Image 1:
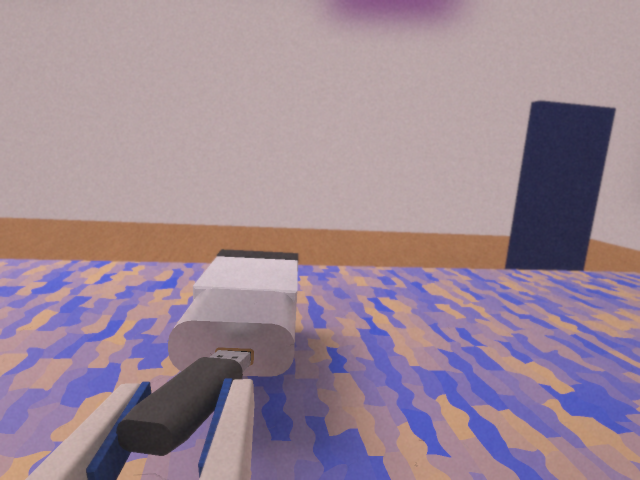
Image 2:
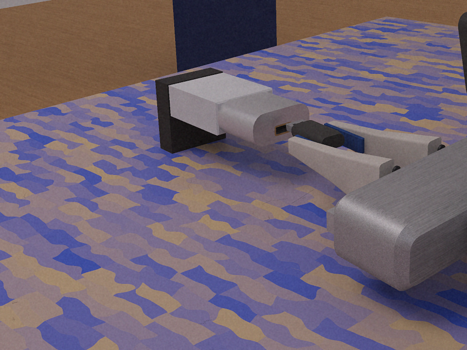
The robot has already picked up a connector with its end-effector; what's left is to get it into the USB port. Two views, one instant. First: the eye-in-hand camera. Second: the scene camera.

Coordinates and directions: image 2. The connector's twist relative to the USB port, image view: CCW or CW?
CCW

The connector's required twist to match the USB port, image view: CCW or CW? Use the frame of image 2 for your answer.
CW

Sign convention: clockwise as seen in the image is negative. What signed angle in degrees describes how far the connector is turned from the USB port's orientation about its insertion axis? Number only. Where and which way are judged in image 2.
4

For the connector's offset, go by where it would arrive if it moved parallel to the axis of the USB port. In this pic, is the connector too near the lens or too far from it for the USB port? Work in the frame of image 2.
Too near

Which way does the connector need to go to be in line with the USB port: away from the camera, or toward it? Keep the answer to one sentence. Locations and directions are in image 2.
It needs to go away from the camera.

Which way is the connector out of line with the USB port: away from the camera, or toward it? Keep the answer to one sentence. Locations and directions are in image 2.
It is out of line toward the camera.

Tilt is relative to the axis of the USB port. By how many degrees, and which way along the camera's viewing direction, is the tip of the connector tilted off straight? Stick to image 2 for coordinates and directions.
16° away from the camera

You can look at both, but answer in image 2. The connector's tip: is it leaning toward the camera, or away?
away

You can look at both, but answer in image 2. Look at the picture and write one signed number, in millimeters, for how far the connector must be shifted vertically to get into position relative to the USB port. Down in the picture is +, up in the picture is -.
+4.8 mm

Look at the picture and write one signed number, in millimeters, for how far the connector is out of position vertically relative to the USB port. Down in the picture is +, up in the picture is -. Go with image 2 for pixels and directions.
-4.8 mm
